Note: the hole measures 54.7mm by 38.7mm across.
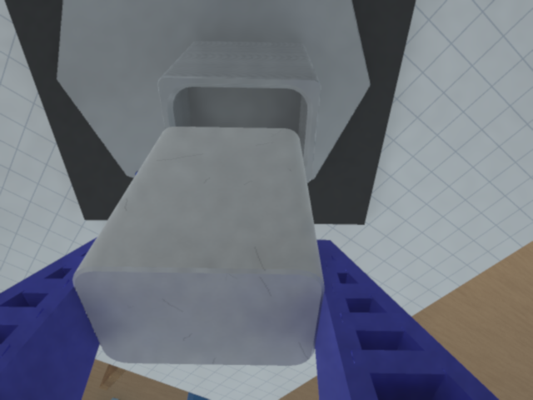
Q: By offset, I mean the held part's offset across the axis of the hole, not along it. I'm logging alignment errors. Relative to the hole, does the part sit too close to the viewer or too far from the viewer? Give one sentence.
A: It sits too far from the viewer.
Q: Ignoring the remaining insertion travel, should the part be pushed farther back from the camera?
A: No.
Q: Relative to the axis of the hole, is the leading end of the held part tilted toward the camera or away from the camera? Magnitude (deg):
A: 0°
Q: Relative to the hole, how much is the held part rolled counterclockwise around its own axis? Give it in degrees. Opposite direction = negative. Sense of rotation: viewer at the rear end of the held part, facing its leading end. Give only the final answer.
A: 0
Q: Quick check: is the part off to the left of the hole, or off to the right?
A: It's off to the left.
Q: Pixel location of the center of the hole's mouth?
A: (240, 135)
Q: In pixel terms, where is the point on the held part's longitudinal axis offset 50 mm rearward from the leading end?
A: (213, 271)
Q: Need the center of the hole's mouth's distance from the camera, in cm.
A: 14.7 cm
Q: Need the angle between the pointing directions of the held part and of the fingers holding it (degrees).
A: 0°
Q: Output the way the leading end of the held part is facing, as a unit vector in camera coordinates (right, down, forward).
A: [0.01, -0.57, 0.82]
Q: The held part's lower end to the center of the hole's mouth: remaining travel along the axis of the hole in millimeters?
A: 26 mm
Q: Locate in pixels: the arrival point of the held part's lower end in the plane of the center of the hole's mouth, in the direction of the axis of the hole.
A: (237, 137)
